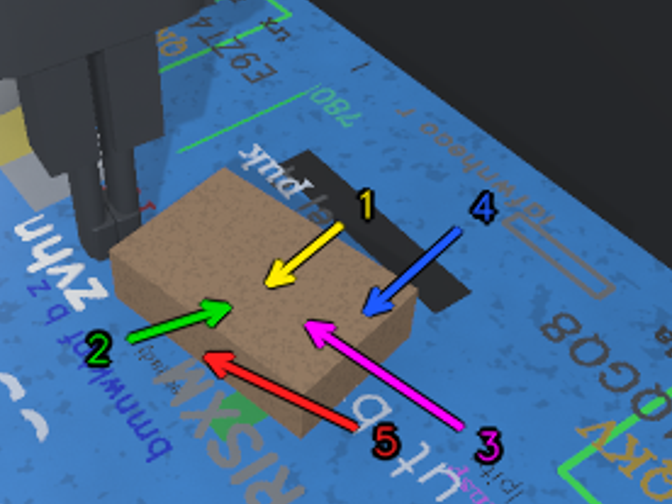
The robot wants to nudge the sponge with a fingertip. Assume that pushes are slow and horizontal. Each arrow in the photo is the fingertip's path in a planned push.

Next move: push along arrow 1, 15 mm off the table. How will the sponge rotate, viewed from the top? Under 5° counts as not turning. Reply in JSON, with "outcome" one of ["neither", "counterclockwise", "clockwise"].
{"outcome": "neither"}

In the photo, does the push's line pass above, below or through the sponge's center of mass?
Through it

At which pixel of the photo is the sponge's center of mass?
(259, 293)

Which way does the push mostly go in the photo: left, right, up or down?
left

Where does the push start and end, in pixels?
From (339, 226) to (270, 283)
